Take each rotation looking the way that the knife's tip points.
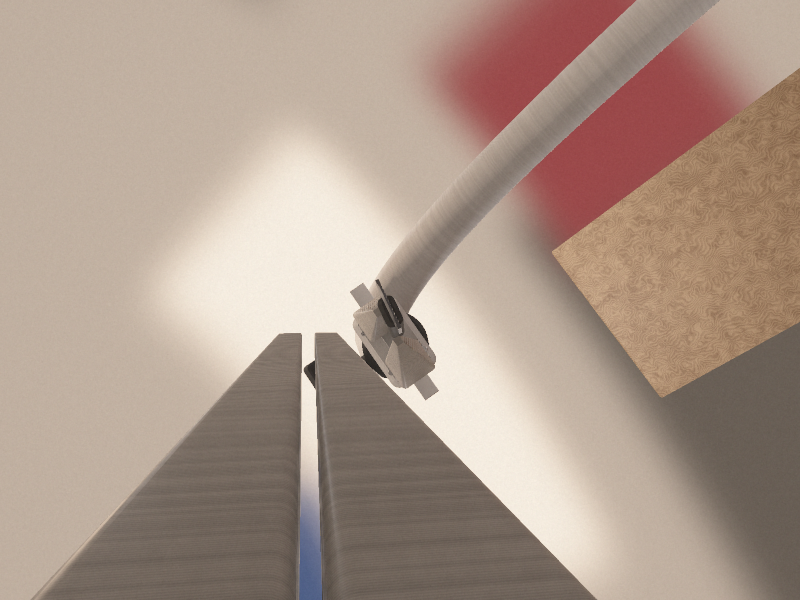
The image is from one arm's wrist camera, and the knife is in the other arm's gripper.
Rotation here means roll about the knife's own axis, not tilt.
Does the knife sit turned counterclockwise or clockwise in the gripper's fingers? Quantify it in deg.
Counterclockwise, 10°
